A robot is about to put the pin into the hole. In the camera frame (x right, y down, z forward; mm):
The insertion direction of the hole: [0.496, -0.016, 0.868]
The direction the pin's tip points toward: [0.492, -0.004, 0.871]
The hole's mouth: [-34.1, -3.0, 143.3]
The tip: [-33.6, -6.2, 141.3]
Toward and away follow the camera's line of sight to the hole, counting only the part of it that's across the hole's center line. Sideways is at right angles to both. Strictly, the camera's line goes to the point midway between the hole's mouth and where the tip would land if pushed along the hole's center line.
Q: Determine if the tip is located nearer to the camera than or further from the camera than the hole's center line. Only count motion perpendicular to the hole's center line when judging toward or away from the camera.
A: Nearer

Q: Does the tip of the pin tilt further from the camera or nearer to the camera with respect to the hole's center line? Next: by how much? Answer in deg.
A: 0.3° further

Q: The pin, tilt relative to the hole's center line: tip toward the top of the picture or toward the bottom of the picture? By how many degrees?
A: 0.7° down

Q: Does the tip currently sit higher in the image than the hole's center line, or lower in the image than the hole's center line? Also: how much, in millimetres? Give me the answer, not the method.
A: 3 mm higher
